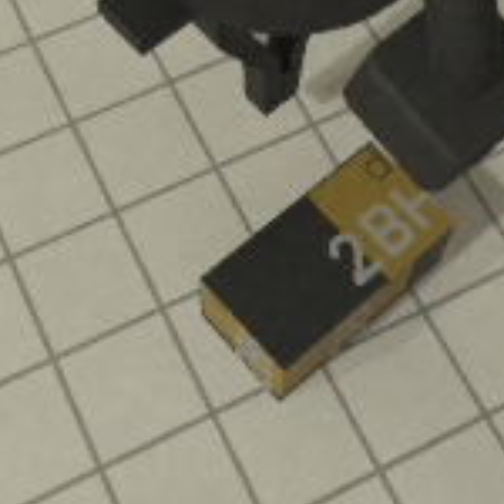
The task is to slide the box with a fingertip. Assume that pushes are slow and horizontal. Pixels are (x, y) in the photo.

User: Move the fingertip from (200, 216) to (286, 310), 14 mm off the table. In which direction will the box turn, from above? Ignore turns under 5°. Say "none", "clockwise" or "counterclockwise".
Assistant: counterclockwise
